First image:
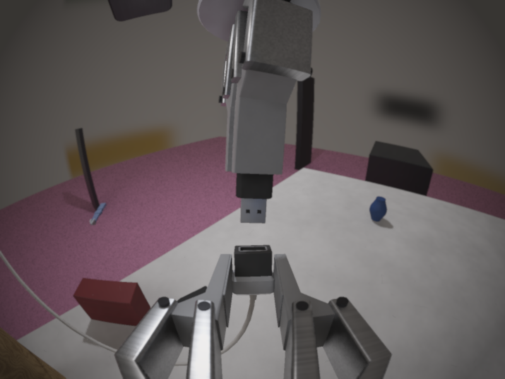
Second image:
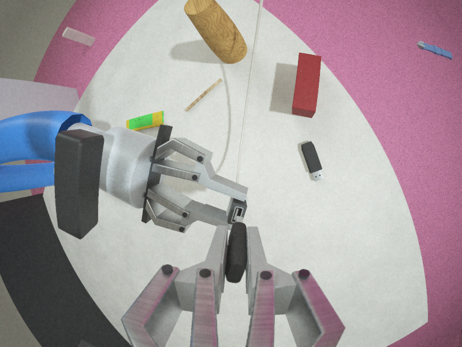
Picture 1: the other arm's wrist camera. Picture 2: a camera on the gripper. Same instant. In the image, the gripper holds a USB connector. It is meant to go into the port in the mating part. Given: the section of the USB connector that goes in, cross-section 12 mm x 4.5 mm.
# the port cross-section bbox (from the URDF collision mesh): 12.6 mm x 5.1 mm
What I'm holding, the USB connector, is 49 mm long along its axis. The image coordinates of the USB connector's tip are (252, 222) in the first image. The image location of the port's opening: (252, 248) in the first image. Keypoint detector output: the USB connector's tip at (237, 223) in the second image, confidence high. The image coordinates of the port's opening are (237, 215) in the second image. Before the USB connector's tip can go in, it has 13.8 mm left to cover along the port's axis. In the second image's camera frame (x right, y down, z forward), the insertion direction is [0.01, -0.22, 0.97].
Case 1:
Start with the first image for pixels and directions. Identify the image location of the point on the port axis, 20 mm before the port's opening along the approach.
(252, 209)
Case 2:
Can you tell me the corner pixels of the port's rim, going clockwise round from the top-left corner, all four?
(240, 247), (264, 246), (265, 250), (240, 250)
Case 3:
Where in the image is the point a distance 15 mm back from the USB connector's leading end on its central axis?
(254, 191)
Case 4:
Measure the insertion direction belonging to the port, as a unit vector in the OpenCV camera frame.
[0.01, 1.00, 0.09]
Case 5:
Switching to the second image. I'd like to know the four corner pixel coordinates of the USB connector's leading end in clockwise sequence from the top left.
(236, 215), (242, 216), (238, 231), (232, 229)
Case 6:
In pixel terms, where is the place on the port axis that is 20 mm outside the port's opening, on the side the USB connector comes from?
(237, 227)
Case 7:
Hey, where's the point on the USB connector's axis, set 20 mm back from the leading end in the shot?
(236, 239)
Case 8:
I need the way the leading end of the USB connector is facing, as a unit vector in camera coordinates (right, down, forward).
[0.05, -0.26, 0.96]
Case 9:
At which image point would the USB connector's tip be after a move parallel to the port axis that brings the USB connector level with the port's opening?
(237, 215)
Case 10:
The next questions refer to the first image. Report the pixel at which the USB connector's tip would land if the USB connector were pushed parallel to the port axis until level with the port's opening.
(252, 248)
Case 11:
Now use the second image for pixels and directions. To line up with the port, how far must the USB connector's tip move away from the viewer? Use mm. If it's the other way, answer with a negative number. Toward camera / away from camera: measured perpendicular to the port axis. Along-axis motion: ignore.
0.0
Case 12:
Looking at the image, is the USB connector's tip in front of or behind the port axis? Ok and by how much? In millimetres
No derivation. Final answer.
0.0 mm
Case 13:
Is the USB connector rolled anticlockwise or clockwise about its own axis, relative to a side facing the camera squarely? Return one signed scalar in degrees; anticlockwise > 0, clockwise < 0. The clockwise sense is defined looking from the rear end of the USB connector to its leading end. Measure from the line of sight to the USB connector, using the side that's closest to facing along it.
-13.0
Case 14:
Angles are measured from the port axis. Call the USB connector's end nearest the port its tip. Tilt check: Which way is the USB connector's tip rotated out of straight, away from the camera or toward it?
The tip is rotated 2.4° toward the camera.
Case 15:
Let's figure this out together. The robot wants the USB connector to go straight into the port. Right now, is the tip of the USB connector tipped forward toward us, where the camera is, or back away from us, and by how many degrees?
Forward toward us, 2.4 degrees.
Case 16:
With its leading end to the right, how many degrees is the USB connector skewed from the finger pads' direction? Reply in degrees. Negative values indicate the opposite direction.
0.0
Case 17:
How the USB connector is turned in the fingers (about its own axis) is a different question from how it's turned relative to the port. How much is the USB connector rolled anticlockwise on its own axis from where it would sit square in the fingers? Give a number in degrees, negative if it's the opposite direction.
-13.0
